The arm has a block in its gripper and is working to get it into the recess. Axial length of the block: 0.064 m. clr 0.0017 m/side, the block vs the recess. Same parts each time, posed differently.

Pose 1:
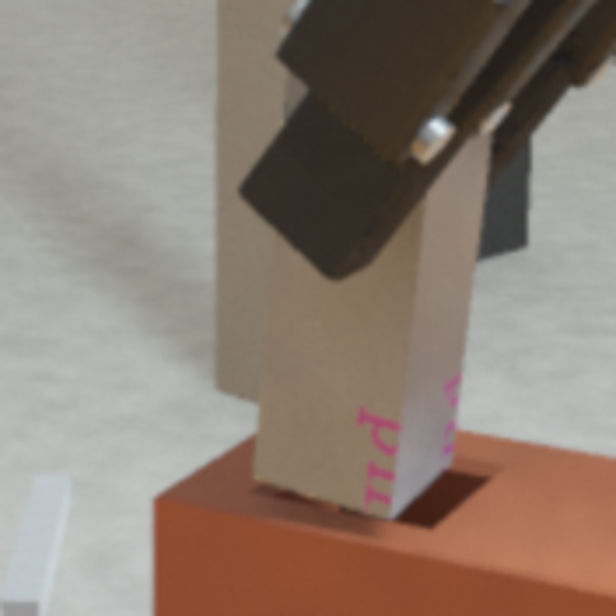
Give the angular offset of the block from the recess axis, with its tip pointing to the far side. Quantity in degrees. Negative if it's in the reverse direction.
5.9
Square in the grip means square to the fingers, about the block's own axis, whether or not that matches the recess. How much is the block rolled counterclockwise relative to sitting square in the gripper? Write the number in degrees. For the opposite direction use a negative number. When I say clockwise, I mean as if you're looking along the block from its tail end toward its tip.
0.2
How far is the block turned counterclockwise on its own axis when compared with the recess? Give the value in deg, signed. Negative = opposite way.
0.0
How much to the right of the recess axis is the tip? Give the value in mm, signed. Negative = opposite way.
-3.4
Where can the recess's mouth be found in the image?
(380, 478)
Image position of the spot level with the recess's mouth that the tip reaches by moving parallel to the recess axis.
(352, 498)

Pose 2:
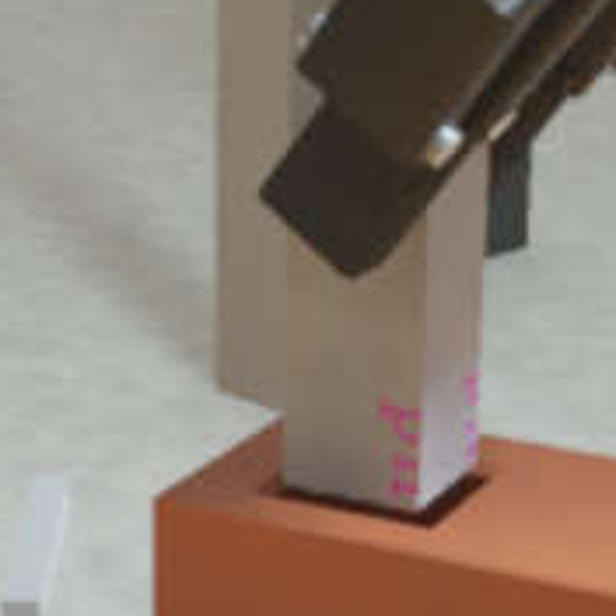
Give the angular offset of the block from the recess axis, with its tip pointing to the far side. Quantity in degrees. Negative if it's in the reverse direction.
0.0
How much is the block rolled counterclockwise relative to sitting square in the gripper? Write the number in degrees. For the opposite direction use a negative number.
0.0
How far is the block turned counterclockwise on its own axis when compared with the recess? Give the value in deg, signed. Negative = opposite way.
0.0
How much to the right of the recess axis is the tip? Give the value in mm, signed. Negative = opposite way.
0.0
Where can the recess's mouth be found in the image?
(380, 478)
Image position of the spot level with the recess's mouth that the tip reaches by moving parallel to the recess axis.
(380, 478)

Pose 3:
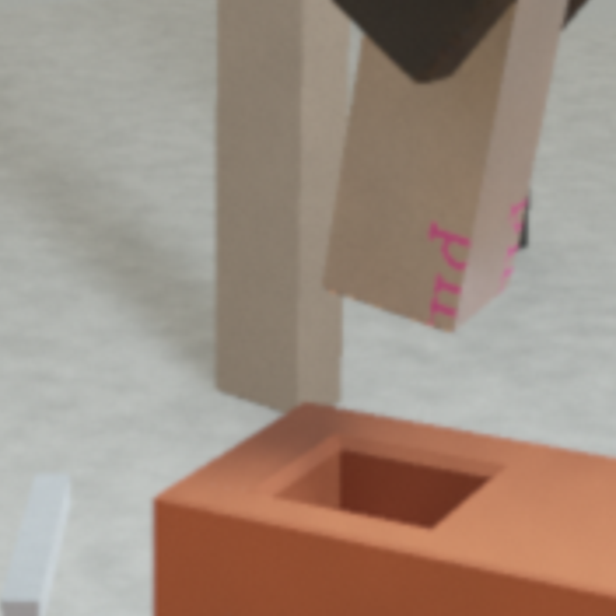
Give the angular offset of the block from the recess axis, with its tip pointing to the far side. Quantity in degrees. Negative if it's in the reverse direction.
8.5
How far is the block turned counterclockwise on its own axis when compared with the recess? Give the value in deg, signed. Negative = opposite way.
0.0
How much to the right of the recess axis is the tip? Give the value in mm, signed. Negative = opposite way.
3.7
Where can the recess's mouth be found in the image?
(380, 478)
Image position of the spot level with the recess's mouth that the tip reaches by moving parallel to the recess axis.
(410, 453)

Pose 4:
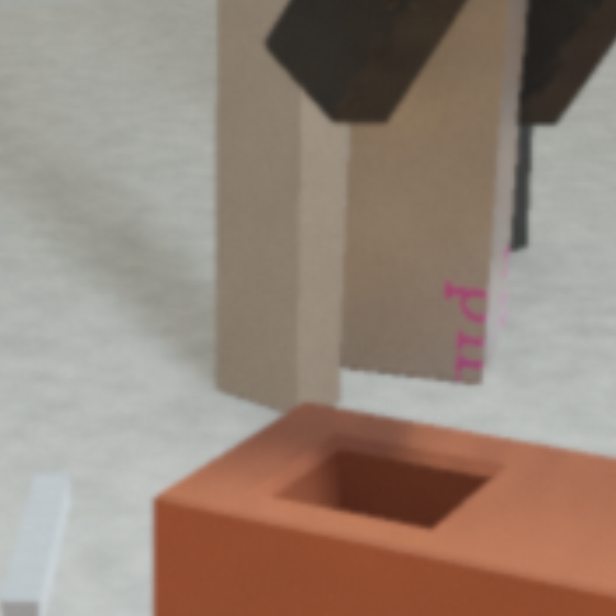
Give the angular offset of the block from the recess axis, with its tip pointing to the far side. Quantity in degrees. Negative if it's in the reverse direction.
5.3
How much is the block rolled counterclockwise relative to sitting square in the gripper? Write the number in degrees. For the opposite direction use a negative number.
29.3
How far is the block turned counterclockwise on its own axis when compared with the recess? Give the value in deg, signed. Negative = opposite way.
13.4
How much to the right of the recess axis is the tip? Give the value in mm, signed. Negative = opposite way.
4.9
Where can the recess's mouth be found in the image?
(380, 478)
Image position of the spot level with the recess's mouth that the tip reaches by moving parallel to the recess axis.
(420, 448)

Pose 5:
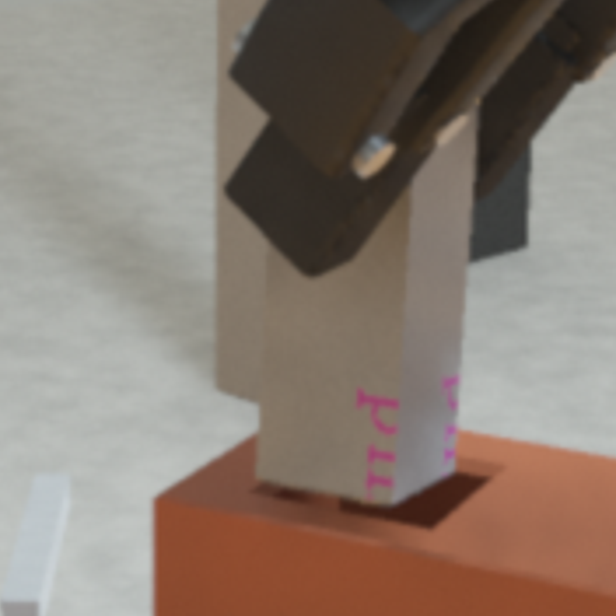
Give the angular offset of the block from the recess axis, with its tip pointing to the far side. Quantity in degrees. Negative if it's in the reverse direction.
-5.8
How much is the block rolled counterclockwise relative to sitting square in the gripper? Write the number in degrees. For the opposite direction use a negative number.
6.8
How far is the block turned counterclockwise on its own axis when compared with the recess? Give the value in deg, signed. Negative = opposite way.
-0.8
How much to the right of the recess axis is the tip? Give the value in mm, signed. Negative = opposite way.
-3.1
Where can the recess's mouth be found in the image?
(380, 478)
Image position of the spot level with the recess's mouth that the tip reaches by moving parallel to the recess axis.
(355, 494)

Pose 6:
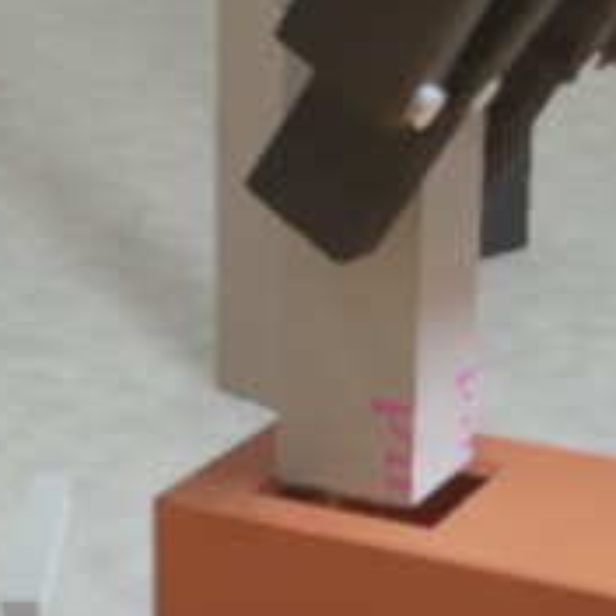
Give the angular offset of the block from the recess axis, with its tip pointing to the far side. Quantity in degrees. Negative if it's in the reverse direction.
0.0
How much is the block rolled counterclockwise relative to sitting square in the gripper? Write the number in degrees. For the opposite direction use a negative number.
0.1
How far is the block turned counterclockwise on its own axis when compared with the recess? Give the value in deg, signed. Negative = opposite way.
0.0
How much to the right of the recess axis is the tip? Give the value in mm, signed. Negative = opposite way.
-0.8
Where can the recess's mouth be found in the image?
(380, 478)
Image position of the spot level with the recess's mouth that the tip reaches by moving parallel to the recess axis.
(374, 481)

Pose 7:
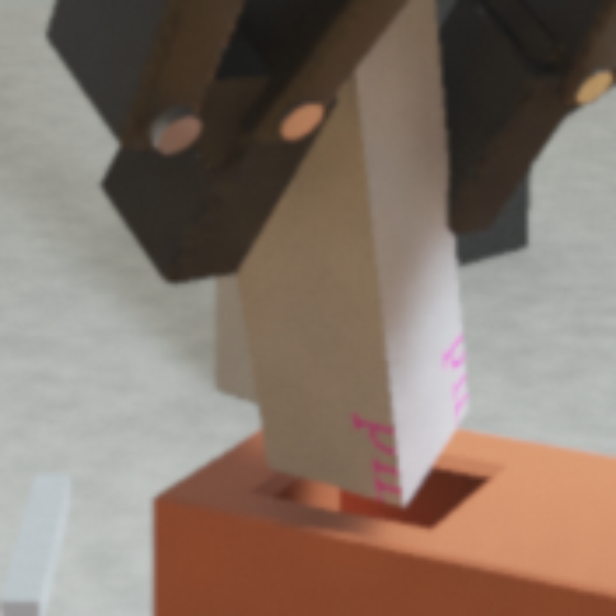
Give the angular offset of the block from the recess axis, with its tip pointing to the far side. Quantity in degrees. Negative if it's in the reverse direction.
22.8
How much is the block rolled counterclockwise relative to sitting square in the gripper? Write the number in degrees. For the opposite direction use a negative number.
21.9
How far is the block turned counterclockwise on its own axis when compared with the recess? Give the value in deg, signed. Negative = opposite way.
-2.2
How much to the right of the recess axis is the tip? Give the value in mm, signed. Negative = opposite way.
-1.6
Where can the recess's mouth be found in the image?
(380, 478)
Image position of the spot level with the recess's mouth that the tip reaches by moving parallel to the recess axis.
(368, 495)

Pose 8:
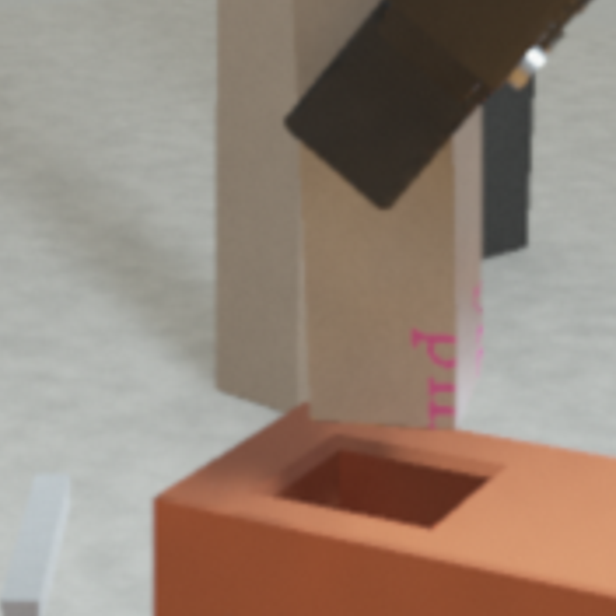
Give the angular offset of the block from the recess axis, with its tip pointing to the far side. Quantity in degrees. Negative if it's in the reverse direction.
7.0
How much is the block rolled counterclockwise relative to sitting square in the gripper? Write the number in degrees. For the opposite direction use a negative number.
-0.1
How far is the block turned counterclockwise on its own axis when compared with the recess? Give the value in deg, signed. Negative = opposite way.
12.6
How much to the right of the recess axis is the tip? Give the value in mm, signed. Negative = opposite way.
1.9
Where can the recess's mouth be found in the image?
(380, 478)
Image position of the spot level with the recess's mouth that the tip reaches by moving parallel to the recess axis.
(396, 472)
